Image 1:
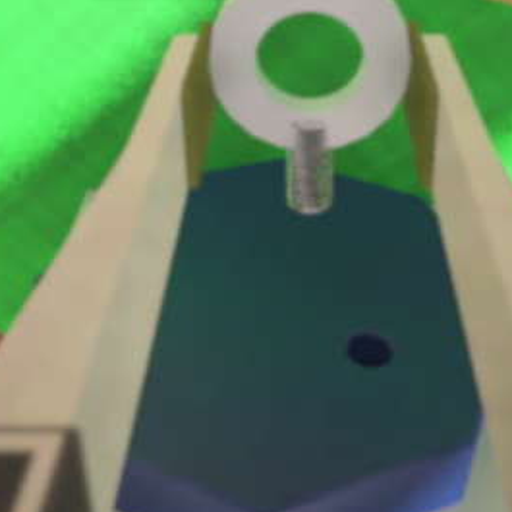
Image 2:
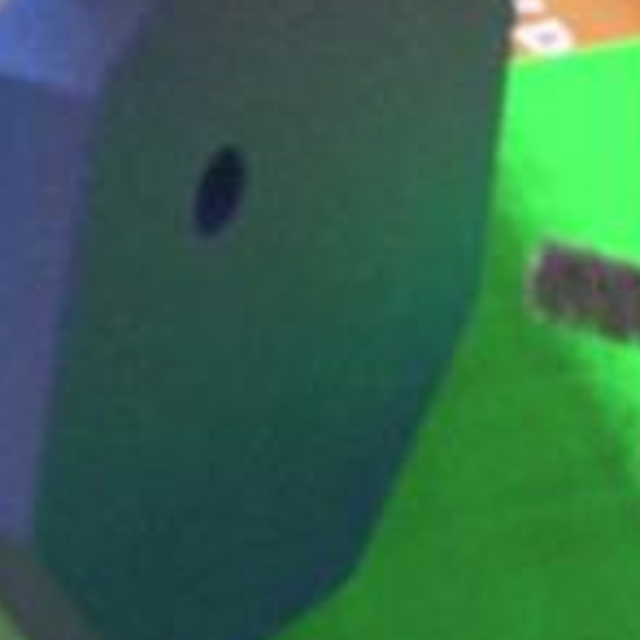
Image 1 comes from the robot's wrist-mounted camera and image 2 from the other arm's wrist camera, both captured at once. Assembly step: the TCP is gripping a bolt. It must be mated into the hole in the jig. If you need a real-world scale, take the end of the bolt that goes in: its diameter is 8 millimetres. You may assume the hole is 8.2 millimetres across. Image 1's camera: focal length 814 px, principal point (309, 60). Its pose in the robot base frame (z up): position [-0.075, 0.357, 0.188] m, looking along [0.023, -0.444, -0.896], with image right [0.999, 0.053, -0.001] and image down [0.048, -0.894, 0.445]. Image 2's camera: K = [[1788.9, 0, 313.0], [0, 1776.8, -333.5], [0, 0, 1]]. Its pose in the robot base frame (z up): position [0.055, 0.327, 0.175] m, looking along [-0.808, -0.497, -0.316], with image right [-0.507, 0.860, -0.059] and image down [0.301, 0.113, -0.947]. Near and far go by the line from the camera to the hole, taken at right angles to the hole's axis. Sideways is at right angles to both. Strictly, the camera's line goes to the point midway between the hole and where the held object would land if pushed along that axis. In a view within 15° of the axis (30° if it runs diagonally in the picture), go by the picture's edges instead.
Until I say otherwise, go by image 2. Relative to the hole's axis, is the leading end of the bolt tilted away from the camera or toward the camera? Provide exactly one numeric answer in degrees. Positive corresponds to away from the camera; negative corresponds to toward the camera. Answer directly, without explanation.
-3

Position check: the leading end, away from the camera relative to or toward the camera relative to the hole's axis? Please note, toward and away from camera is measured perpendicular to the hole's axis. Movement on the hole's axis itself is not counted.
away

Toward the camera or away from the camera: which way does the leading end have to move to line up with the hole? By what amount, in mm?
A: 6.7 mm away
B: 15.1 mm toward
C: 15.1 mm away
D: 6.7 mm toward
B

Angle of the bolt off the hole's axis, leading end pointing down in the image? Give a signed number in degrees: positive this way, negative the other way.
+1

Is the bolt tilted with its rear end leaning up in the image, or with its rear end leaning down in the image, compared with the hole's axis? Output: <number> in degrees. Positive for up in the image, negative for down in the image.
+1
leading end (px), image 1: (309, 201)
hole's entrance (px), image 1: (369, 348)
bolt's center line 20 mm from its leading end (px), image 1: (309, 100)
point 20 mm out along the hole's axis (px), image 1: (379, 262)
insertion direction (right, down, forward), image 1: [-0.05, 0.89, 0.44]
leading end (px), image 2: (538, 276)
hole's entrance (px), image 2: (222, 193)
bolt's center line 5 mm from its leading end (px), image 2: (591, 291)
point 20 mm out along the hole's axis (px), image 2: (417, 253)
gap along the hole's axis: 25.7 mm
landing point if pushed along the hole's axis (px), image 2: (297, 202)
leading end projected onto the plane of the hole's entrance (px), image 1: (302, 310)

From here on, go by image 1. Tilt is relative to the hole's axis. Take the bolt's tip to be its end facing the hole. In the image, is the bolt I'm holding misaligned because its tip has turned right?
Yes

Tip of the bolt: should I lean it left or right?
Left.
